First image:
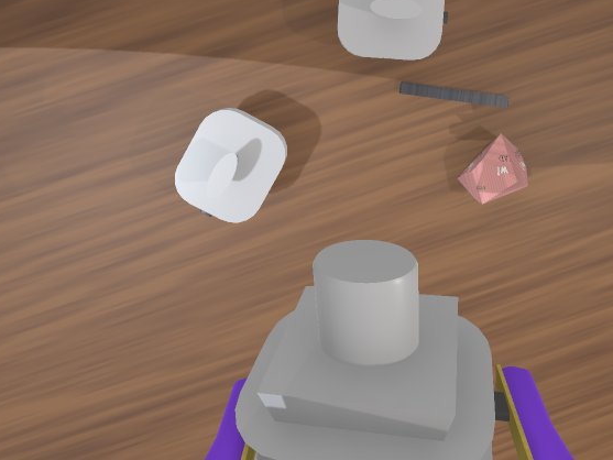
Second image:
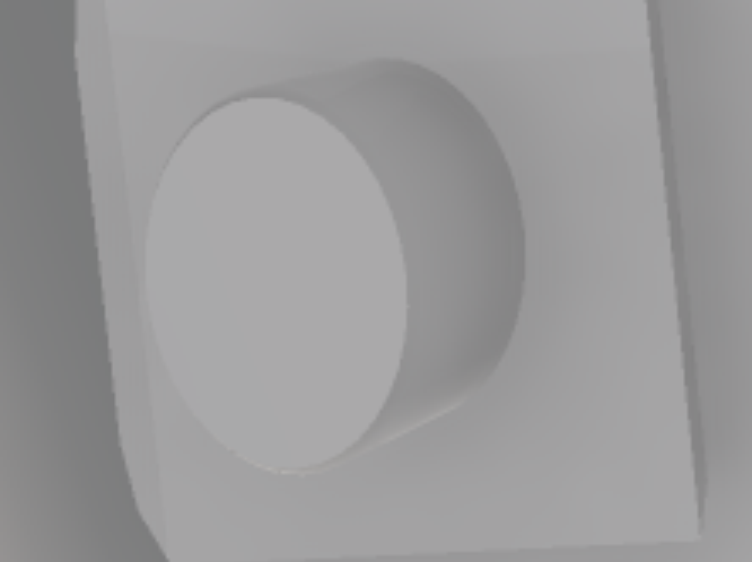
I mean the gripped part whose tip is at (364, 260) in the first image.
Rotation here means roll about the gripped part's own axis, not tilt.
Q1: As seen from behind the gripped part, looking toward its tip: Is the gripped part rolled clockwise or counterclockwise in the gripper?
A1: counterclockwise
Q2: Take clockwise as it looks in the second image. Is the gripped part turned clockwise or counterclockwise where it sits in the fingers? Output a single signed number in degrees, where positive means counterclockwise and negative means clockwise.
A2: -10.1
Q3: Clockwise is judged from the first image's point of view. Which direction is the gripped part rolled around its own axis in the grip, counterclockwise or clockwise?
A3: clockwise
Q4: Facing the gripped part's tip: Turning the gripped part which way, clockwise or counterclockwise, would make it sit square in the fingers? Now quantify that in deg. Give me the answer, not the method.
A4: counterclockwise, 10.1°
